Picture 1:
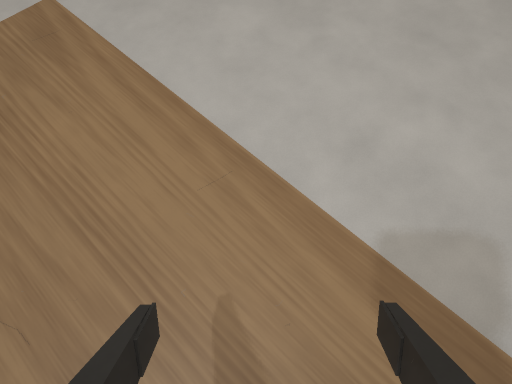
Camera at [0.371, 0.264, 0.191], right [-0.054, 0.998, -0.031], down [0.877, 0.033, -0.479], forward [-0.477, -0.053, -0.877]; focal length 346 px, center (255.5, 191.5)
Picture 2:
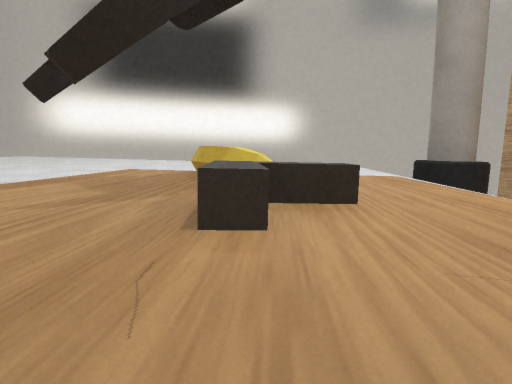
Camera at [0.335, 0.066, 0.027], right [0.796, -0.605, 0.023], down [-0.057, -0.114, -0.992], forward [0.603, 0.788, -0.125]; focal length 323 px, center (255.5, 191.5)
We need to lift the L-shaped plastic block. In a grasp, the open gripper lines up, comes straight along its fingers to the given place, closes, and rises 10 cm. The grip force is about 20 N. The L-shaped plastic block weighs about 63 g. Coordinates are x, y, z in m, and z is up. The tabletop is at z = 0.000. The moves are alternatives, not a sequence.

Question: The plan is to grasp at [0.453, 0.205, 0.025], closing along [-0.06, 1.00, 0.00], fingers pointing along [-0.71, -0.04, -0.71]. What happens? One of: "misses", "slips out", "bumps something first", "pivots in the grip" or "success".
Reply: slips out

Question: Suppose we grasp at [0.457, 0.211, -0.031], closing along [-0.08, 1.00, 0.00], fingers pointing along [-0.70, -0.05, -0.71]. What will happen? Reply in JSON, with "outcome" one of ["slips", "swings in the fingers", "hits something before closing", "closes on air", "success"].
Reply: {"outcome": "hits something before closing"}

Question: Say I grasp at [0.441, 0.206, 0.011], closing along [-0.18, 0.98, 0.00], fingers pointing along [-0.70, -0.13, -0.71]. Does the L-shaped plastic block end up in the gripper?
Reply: Yes.

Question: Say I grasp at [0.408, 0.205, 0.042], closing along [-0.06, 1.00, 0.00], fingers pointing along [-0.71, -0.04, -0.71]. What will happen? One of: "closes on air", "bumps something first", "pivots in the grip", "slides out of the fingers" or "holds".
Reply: closes on air

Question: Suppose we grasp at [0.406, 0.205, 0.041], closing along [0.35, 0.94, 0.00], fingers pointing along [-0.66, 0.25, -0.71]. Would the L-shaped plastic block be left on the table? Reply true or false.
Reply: true

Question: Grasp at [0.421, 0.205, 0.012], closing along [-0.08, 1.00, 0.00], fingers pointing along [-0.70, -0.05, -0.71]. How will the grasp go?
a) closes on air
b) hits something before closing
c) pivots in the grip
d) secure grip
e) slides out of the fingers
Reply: d

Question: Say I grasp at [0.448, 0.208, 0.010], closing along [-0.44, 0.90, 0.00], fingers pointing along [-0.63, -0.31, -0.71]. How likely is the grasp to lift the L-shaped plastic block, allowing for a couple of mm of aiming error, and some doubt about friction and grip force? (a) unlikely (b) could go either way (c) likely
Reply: a

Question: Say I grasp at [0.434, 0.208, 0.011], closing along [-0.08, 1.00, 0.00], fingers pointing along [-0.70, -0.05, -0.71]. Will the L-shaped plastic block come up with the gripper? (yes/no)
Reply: yes

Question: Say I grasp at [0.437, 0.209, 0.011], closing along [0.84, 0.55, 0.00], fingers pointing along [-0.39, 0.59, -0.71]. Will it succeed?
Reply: No.
